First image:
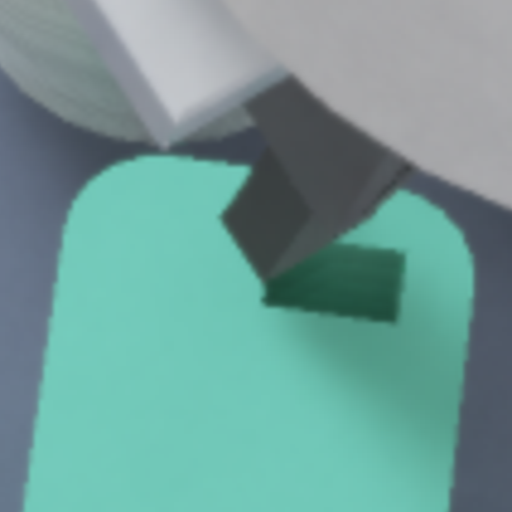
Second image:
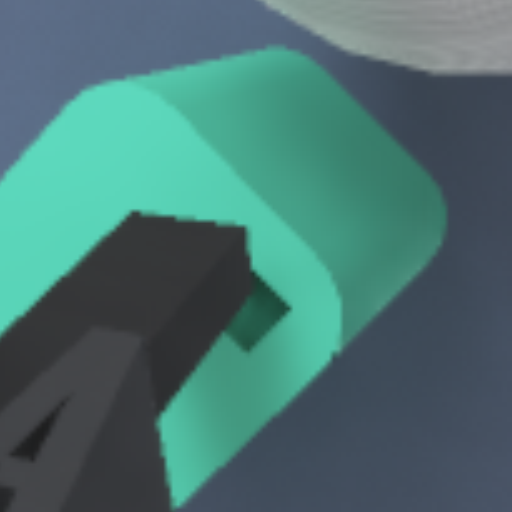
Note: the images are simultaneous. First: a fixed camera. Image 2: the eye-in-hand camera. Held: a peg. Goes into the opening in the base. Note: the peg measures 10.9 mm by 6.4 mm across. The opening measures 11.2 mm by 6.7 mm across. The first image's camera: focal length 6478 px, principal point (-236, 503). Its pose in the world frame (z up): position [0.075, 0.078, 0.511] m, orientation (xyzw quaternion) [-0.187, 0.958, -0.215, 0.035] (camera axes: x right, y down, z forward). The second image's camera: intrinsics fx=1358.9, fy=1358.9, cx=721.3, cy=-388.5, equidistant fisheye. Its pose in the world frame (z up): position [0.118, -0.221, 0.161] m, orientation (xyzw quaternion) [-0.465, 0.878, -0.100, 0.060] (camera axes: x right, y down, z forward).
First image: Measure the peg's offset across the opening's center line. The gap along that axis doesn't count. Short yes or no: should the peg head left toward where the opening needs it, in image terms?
No
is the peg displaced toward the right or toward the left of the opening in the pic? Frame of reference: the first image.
toward the left
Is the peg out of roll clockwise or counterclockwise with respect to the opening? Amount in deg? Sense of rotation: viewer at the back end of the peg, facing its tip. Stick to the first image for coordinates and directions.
42° counterclockwise
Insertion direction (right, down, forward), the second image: [0.01, 0.23, 0.97]
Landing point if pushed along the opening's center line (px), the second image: (211, 240)
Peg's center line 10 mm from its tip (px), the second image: (148, 299)
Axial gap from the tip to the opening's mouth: 4.5 mm
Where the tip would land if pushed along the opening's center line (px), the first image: (289, 245)
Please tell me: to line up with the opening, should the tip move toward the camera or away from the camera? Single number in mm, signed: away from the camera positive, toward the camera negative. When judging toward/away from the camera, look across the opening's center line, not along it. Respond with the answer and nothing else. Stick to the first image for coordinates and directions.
-2.2
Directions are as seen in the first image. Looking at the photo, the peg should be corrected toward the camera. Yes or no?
Yes
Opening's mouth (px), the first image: (334, 278)
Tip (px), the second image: (193, 250)
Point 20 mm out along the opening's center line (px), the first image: (357, 160)
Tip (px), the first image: (294, 219)
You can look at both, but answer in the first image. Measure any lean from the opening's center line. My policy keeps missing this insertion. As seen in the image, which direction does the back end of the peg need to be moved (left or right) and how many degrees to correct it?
Left, 9 degrees
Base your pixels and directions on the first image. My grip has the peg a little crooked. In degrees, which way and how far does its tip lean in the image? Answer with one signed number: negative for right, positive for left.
9°
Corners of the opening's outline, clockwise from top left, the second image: (204, 220), (292, 309), (247, 353), (161, 265)
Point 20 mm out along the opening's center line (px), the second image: (134, 346)
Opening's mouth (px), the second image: (225, 287)
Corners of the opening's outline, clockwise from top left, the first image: (270, 232), (407, 251), (398, 324), (260, 305)
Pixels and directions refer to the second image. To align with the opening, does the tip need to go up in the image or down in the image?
Down
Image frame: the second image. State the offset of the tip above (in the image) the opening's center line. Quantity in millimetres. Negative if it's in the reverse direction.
4.4
